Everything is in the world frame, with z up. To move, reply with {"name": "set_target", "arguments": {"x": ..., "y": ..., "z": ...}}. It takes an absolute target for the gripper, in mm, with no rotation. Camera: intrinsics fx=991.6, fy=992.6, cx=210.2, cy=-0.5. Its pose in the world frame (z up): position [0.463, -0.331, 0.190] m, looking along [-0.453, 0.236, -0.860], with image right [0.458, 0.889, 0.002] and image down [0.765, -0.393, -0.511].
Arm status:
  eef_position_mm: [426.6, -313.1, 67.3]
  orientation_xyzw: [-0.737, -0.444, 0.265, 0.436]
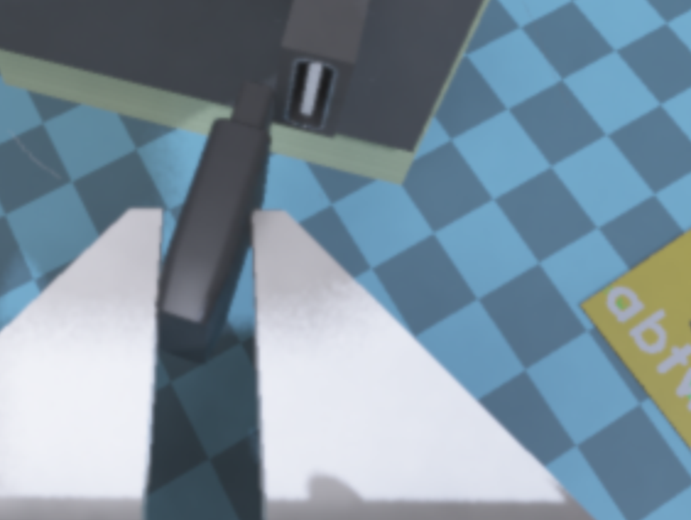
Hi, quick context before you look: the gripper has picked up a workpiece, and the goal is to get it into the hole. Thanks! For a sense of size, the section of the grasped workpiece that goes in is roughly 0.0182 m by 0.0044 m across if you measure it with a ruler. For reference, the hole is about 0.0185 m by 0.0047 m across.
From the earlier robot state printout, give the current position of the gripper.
[426.6, -313.1, 67.3]
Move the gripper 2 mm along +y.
{"name": "set_target", "arguments": {"x": 426.6, "y": -311.1, "z": 67.3}}
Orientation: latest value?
[-0.737, -0.444, 0.265, 0.436]
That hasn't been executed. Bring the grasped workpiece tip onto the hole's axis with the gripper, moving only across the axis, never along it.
{"name": "set_target", "arguments": {"x": 430.9, "y": -308.4, "z": 73.1}}
